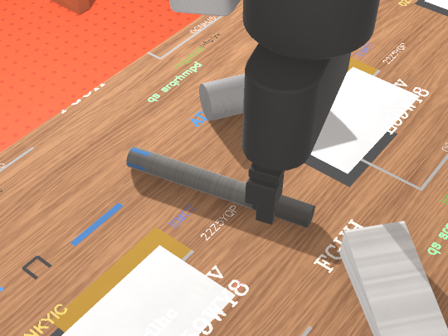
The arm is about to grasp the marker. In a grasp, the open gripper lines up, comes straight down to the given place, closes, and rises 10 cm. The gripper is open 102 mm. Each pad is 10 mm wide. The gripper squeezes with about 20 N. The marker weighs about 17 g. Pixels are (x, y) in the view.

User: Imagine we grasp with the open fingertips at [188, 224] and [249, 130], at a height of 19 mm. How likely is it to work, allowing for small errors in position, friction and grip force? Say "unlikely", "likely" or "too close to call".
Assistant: unlikely
